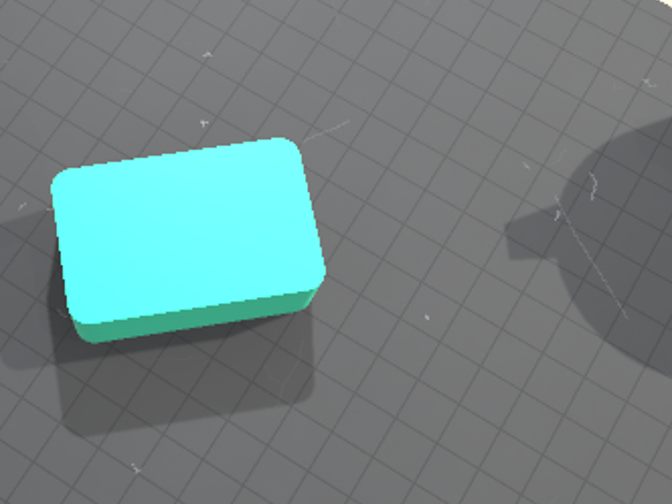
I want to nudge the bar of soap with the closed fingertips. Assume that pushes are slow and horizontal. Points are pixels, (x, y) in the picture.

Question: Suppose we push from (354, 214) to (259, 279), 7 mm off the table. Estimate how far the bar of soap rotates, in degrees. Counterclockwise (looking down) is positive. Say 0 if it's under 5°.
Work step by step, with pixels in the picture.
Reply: In the picture, it goes mostly left.
The center of mass is at (185, 242). Projected to the push's height, it's at (184, 247).
The push's line passes below the center of mass.
Pushing left, below the center of mass, turns it clockwise.
Answer: -10
